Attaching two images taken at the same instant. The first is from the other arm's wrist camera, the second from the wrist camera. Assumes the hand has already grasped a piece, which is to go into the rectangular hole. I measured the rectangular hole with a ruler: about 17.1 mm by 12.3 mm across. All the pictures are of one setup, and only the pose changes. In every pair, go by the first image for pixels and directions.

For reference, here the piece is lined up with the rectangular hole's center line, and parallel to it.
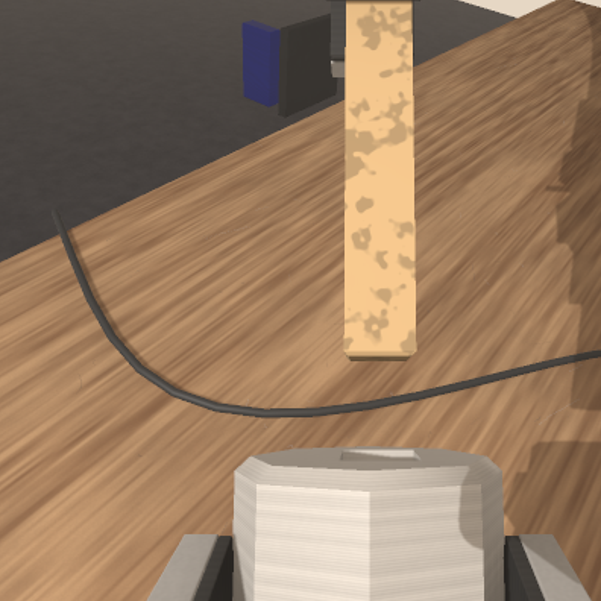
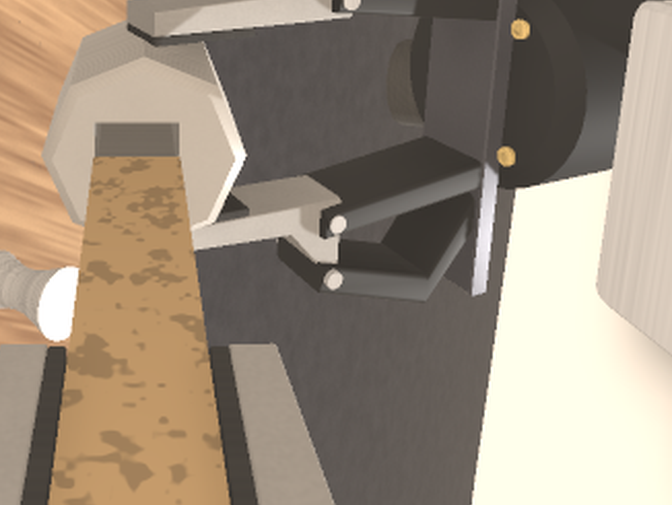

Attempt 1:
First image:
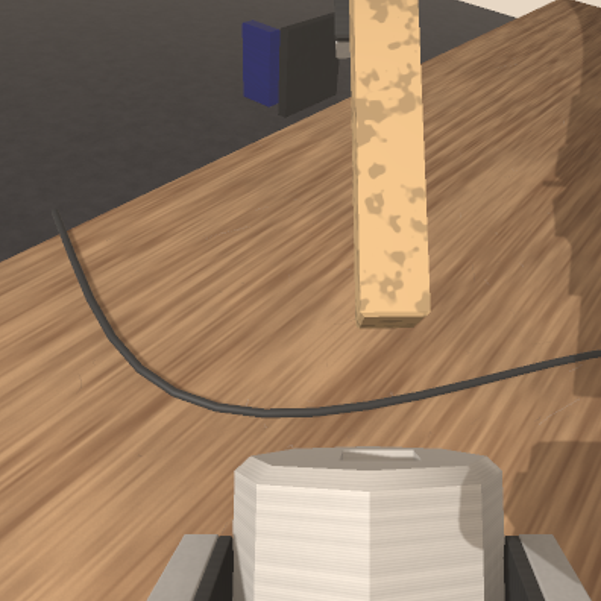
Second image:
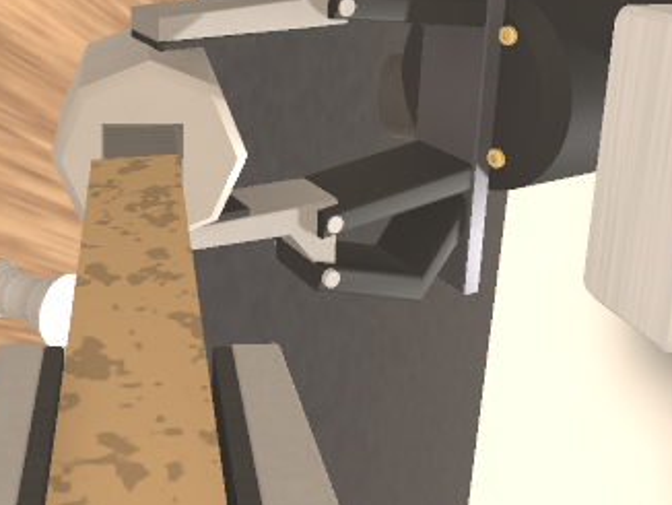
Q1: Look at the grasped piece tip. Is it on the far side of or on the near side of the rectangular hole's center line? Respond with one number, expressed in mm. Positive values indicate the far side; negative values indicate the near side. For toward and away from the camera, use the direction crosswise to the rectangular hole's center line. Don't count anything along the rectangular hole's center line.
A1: 1.6

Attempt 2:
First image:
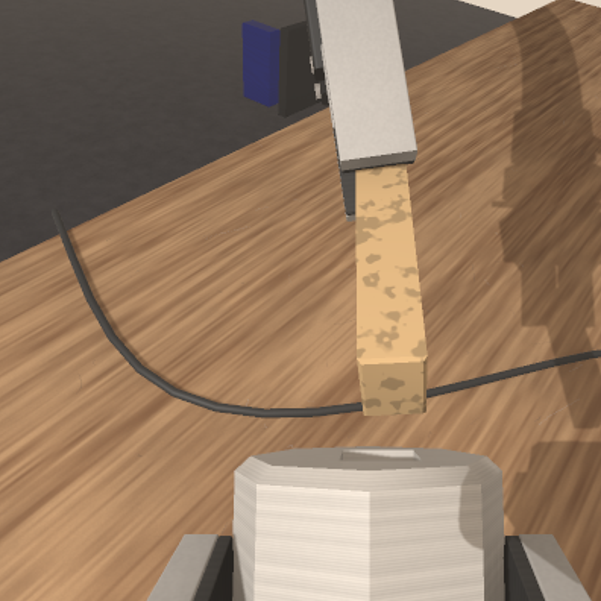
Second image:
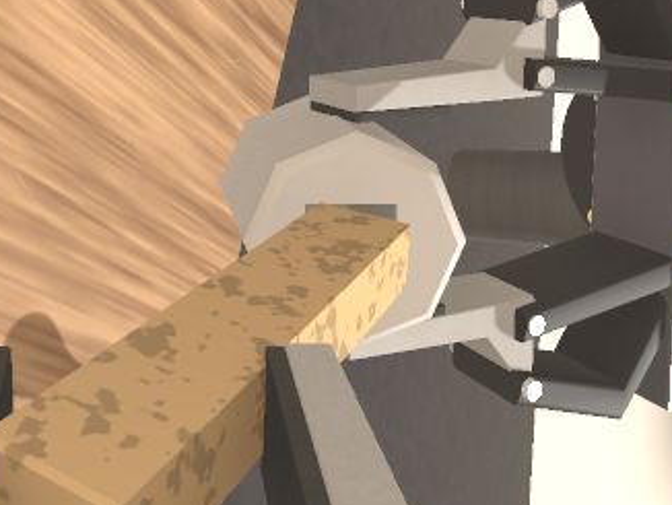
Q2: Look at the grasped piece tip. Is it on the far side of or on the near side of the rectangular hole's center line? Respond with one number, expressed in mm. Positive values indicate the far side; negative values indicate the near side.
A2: 0.7

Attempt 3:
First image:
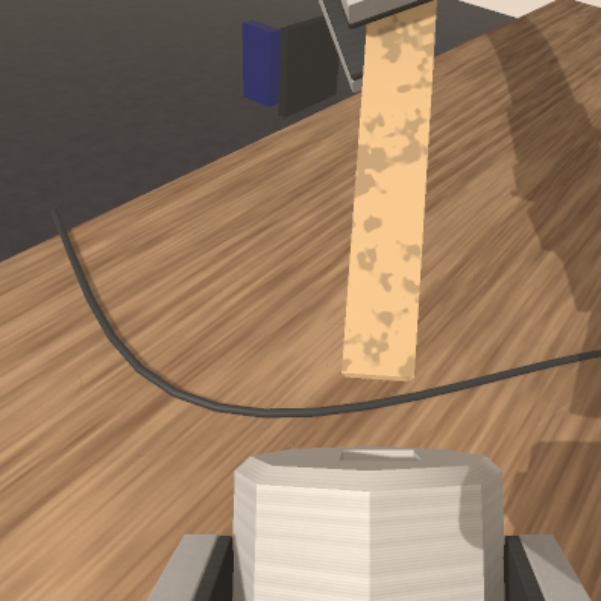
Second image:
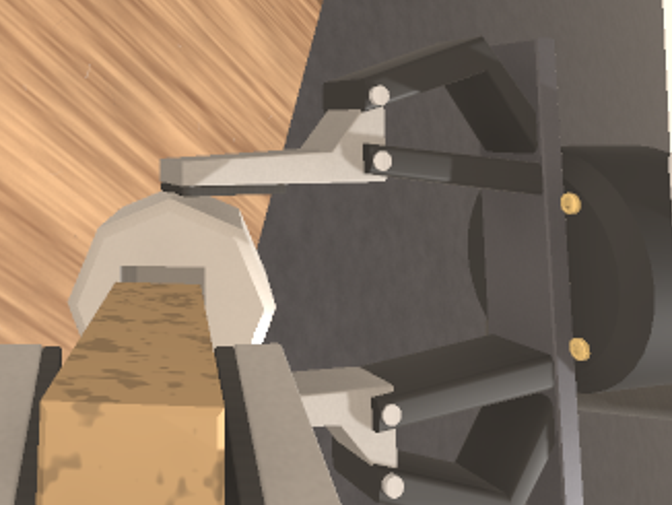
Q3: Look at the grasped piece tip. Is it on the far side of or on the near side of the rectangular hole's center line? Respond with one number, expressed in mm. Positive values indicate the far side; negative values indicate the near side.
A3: 0.0

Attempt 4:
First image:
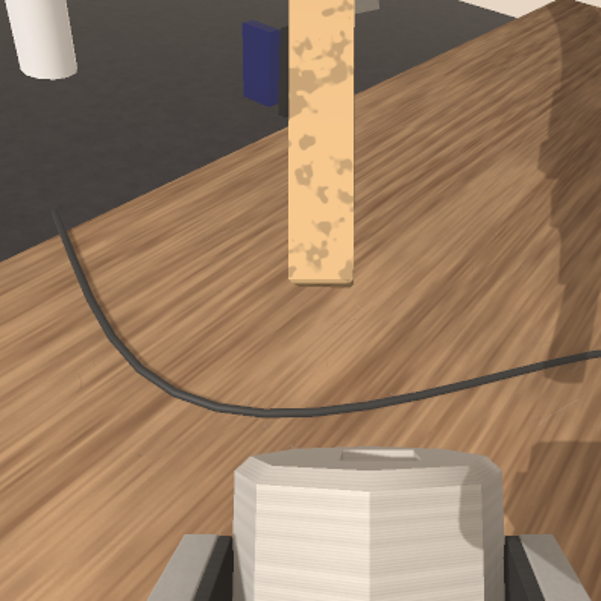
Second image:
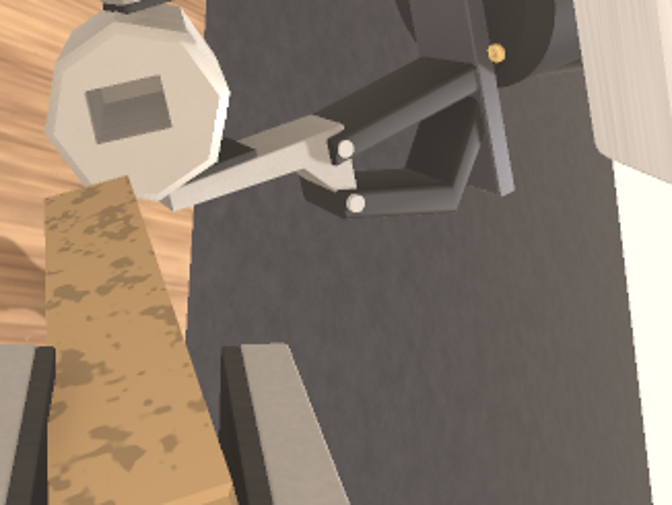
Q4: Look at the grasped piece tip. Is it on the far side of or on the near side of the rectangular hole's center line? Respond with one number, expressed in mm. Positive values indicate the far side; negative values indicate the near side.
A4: 8.5

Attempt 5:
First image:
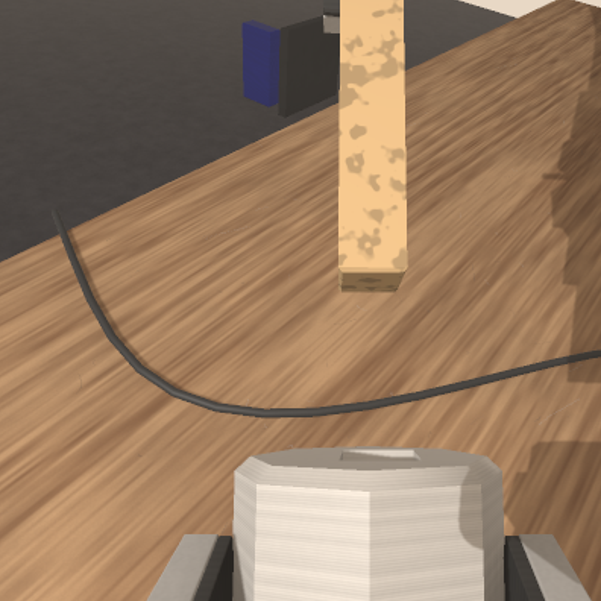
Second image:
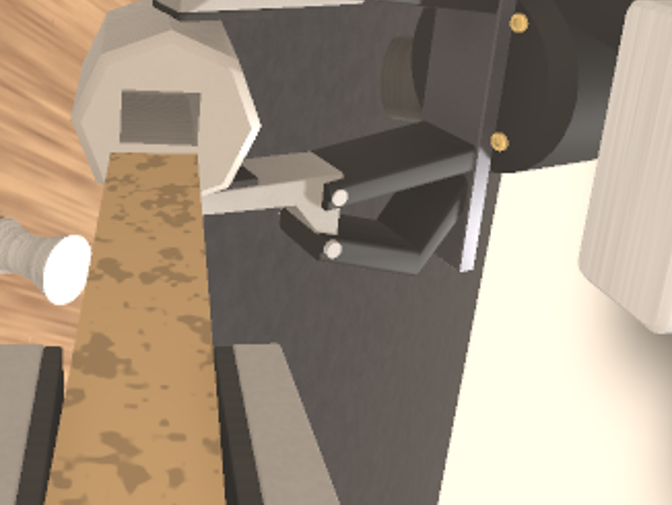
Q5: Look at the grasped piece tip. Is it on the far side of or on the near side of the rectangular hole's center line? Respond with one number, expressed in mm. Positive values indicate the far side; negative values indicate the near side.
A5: 1.9
